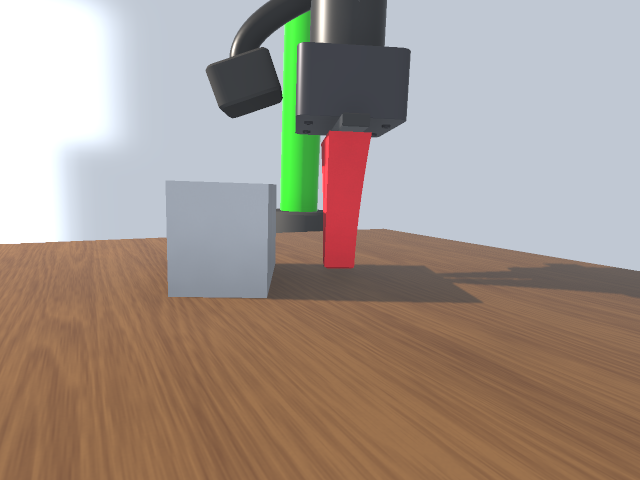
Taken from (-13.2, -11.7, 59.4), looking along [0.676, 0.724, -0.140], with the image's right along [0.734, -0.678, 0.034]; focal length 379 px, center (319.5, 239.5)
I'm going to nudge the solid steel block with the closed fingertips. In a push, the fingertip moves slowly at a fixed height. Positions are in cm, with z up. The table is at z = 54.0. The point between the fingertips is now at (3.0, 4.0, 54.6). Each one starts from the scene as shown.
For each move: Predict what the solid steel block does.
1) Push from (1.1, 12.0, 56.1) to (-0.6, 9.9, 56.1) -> It slides along with almost no turn.
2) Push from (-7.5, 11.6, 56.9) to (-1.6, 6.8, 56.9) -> It slides along with almost no turn.
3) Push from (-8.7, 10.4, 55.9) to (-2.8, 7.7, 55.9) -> It slides along with almost no turn.
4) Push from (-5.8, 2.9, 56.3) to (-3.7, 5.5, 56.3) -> It slides along with almost no turn.
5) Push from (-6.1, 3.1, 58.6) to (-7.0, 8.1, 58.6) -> It slides, and turns clockwise by about 30° (seen from above).
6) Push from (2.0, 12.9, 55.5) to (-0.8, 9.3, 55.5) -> It slides along with almost no turn.
